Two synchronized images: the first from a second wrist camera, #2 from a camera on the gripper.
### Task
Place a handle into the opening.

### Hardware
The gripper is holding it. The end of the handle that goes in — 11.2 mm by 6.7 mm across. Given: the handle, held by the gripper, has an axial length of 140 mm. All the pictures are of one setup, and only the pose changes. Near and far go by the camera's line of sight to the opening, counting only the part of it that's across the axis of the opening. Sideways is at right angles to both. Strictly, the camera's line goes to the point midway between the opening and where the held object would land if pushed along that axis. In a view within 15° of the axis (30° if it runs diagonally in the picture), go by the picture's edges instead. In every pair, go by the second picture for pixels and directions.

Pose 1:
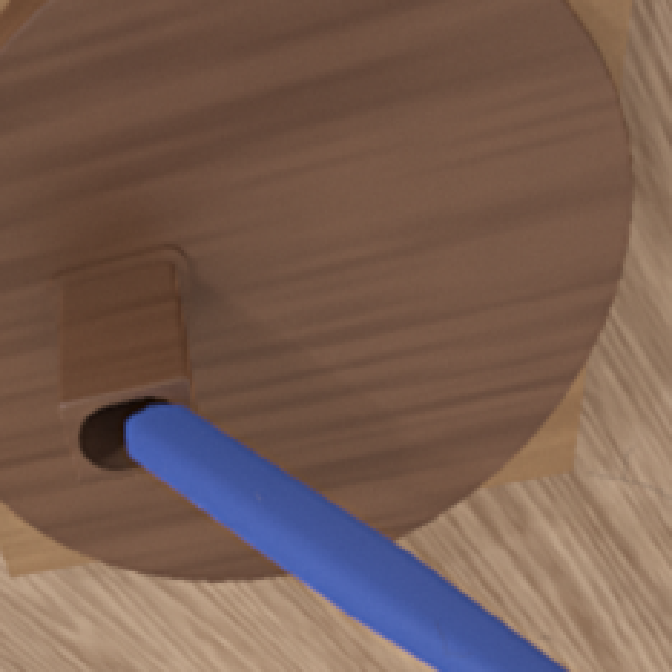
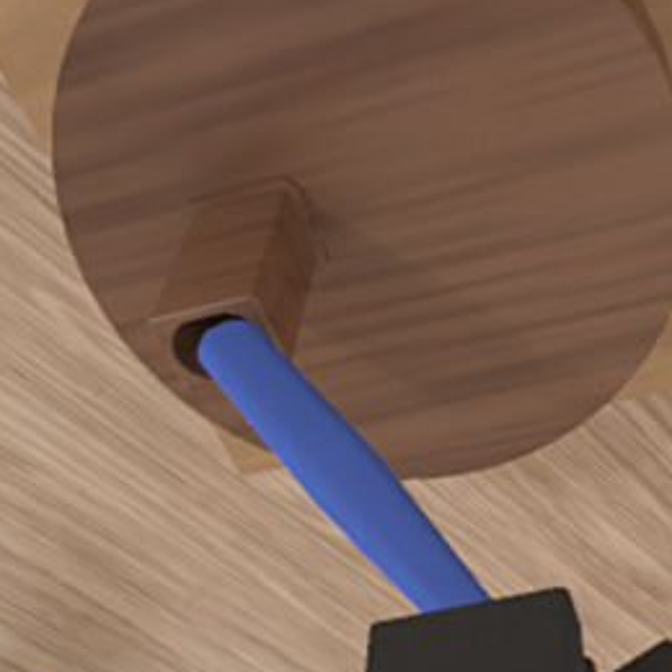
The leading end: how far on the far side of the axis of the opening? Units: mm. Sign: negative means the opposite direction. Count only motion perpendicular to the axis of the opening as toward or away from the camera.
-3.9
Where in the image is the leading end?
[221, 336]
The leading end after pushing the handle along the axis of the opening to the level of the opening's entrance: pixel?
[224, 329]

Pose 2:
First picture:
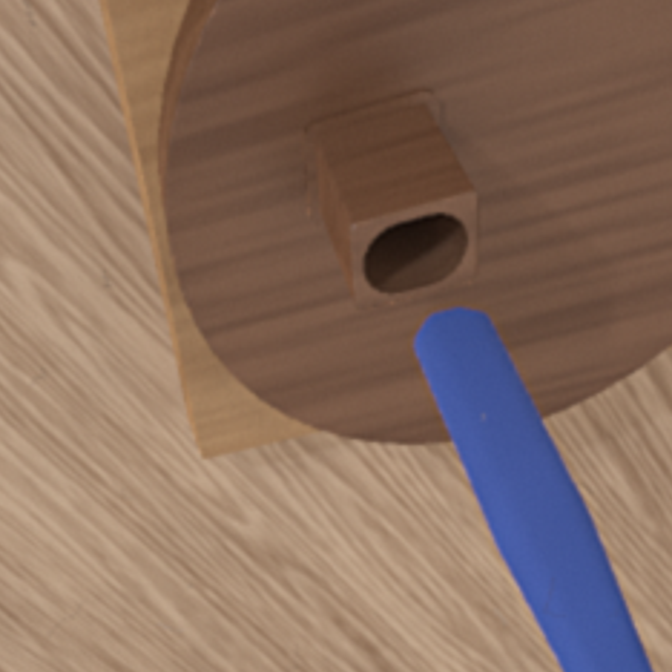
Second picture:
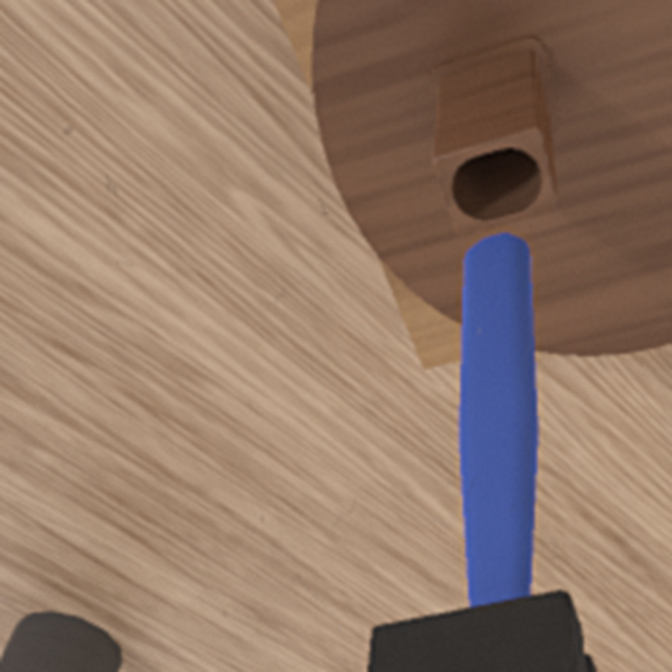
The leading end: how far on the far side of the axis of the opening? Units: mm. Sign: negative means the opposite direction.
0.0
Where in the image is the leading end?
[497, 245]
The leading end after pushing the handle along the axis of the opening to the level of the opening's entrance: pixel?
[496, 185]

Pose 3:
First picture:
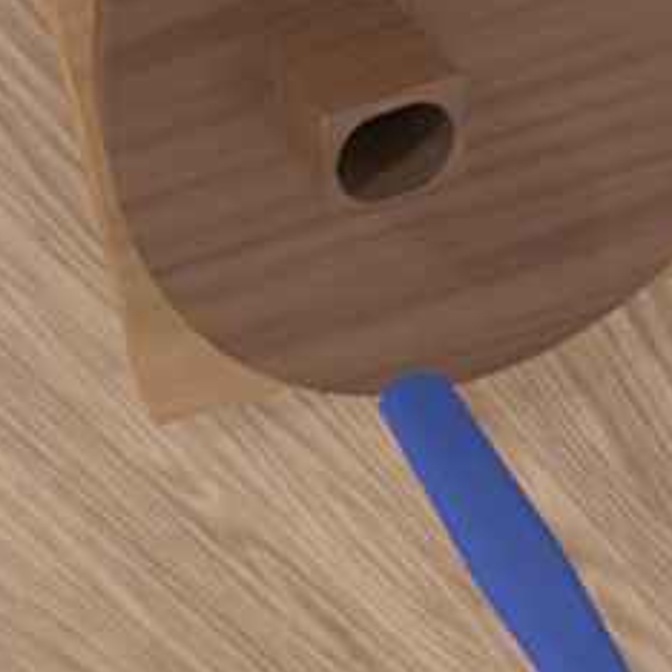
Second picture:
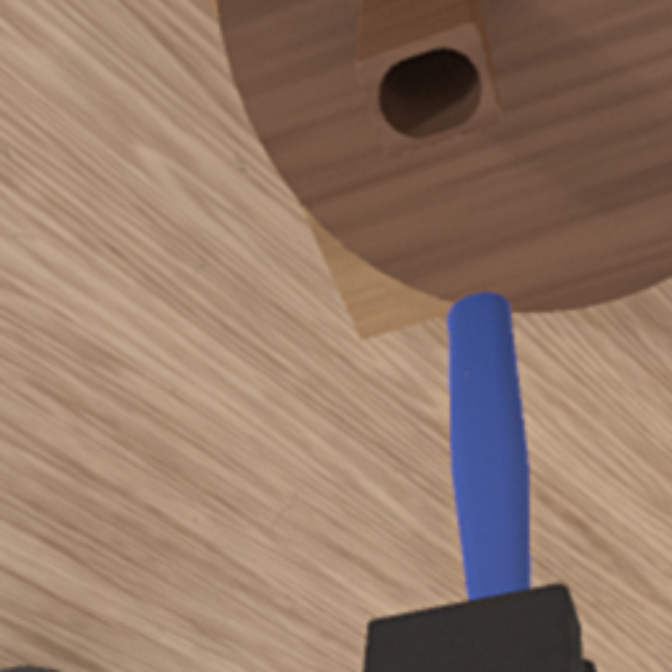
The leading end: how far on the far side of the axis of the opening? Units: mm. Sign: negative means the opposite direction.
31.8
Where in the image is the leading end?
[478, 304]
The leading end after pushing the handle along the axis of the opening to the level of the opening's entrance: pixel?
[475, 274]
